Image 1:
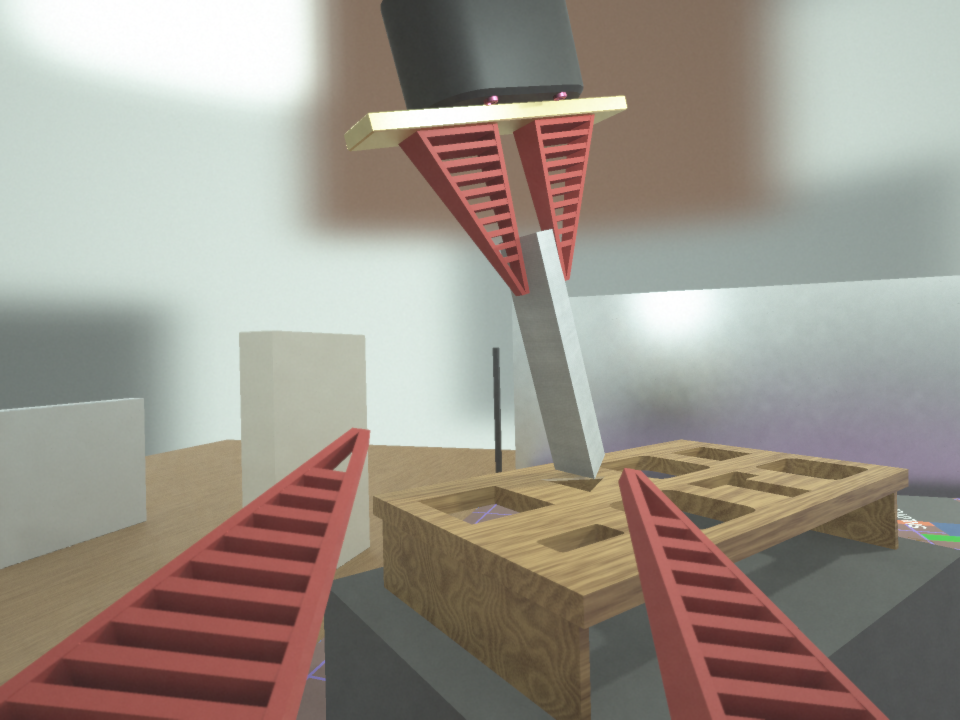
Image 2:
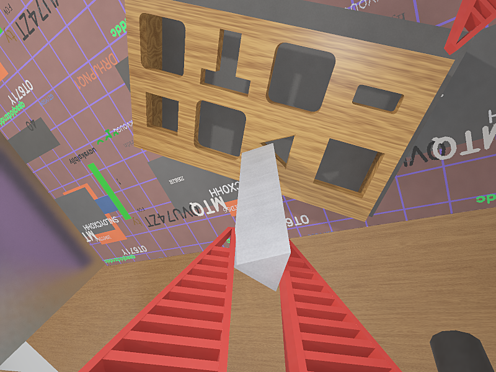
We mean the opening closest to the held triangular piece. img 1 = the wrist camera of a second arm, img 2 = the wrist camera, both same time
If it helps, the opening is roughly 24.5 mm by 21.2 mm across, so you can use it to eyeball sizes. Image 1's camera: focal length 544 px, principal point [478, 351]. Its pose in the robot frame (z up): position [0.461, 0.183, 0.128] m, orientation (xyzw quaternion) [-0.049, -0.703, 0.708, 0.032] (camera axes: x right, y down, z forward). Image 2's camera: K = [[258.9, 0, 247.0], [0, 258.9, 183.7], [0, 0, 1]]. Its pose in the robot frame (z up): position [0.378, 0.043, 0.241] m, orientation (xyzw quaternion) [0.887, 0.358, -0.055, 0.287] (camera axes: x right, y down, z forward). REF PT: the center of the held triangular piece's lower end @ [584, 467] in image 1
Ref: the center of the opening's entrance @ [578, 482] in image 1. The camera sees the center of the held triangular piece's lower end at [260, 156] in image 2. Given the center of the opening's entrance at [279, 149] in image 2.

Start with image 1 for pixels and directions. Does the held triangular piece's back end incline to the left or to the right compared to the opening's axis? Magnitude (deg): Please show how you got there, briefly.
Tip at [584, 467]
50 mm back along its center line: [557, 353]
If it were straight, that would be at [581, 348]
The difference has a component of 23.9 px to the left
At about 2.46 px/mm, that's 23.9 / 2.46 = 9.7 mm
Its back end leans asin(9.7 / 50) = 11° that way, so its tip points to the right
Final answer: Left, 11°
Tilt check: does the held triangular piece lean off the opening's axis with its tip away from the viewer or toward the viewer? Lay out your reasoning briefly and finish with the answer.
If it were straight, the held triangular piece would be seen about 78° from end-on
It's seen about 66° from end-on
Its back end leans 78 - 66 = 12° toward the viewer, so its tip points away from the viewer
Final answer: Away
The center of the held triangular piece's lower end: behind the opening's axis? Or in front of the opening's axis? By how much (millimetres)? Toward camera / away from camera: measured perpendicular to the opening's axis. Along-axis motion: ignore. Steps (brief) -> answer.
Image 1: tip at [584, 467], opening at [578, 482]
Image 2: tip at [260, 156], opening at [279, 149]
Let g be the gap along the axis, d the offset away from image 1's camera, and s the offset to the right in image 1
s ≈ 2.6 mm
In image 1 it looks 6.1 mm out along the axis: 0.97 g + 0.23 d = 6.1
In image 2 it looks 10.4 mm out along the axis: 0.4 g + 0.77 d - 0.49 s = 10.4
Solving: g = 3.1 mm, d = 13.6 mm
Final answer: Behind, 13.6 mm
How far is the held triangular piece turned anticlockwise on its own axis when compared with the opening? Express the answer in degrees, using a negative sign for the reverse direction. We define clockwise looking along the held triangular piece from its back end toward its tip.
0
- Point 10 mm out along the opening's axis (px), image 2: [276, 155]
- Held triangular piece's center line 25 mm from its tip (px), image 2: [261, 173]
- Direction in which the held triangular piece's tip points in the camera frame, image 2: [0.02, -0.53, 0.85]
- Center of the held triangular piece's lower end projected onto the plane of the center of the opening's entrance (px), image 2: [261, 154]
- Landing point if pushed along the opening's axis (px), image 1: [584, 474]
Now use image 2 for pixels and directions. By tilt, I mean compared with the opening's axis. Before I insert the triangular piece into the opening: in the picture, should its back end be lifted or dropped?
Lifted
